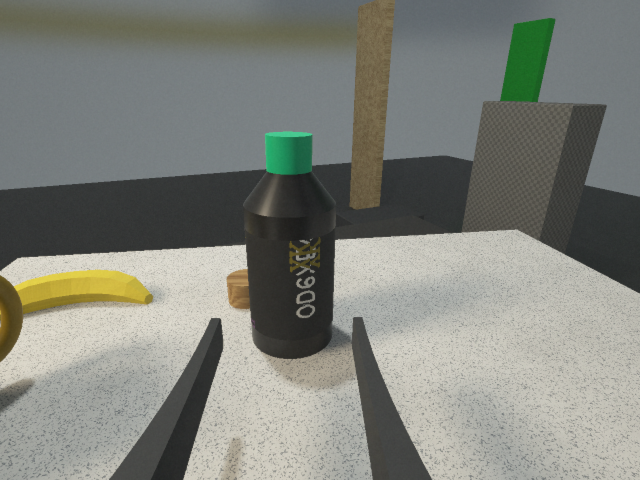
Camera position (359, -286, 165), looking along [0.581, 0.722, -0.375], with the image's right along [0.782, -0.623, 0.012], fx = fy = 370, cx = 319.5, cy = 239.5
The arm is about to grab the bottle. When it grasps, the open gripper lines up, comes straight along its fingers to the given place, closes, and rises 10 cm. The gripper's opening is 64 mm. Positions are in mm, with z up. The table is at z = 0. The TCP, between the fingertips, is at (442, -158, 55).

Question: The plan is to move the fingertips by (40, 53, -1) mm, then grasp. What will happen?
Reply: It's held firmly, and lifts cleanly.
